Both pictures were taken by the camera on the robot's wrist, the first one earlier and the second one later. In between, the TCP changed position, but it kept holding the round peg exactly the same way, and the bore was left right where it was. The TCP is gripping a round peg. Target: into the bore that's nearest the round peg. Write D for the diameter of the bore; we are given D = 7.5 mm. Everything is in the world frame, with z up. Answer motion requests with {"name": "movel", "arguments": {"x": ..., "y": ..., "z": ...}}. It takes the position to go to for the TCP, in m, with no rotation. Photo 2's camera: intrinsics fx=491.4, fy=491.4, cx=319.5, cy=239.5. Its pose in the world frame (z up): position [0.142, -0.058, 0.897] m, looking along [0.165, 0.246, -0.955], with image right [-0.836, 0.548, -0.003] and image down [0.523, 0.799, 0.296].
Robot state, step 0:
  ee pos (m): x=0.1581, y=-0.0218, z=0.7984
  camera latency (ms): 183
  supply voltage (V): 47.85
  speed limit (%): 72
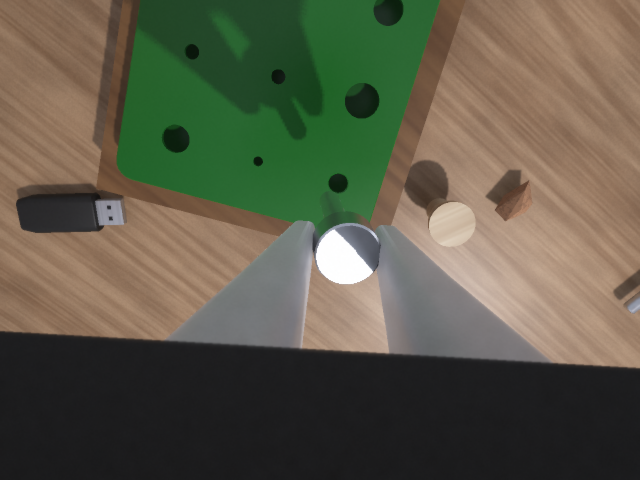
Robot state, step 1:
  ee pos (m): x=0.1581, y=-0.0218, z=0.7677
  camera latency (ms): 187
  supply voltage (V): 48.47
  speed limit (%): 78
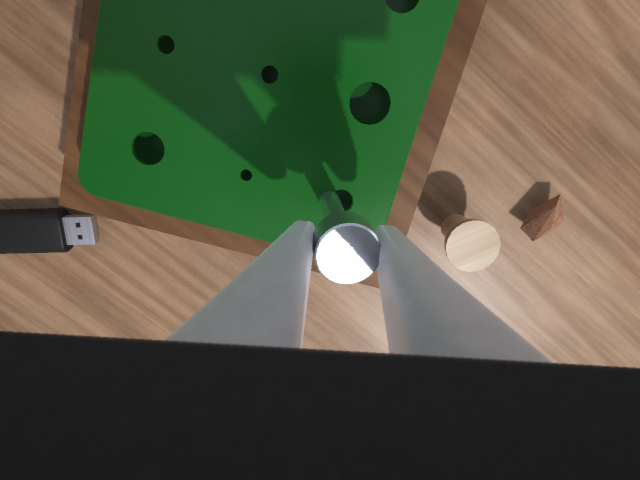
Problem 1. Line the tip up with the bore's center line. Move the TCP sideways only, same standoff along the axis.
{"name": "movel", "arguments": {"x": 0.1552, "y": -0.0191, "z": 0.7677}}
